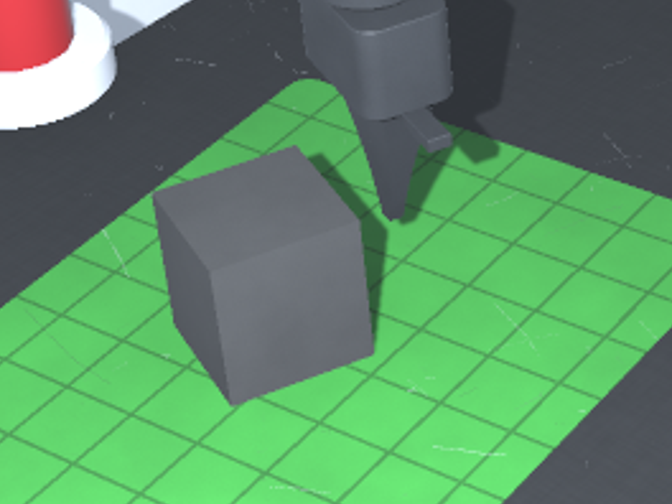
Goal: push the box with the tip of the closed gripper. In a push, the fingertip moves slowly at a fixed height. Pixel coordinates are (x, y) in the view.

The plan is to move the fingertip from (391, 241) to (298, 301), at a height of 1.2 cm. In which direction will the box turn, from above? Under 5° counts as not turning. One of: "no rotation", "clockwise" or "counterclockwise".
no rotation
